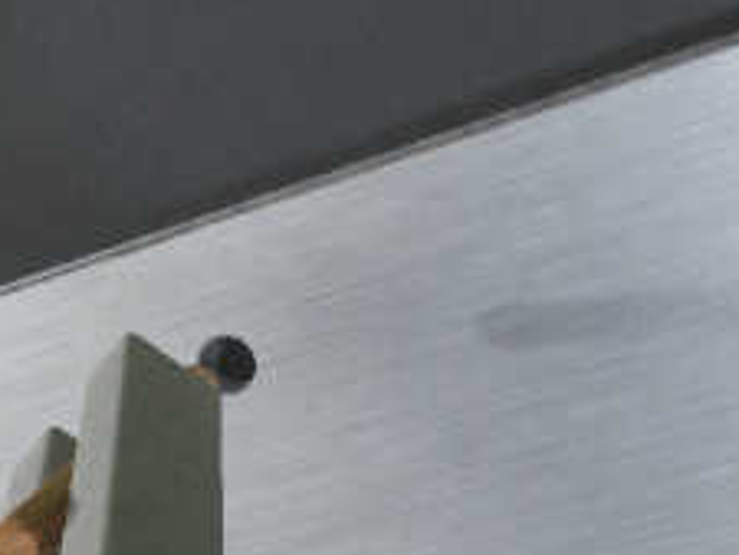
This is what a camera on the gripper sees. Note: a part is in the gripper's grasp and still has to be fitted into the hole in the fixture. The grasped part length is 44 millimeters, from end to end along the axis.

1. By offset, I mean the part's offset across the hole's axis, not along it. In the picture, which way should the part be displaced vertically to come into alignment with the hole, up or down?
Down
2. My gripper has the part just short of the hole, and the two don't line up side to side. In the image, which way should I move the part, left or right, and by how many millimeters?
Left, 1.7 mm
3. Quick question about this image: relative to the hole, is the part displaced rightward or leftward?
It's displaced rightward.
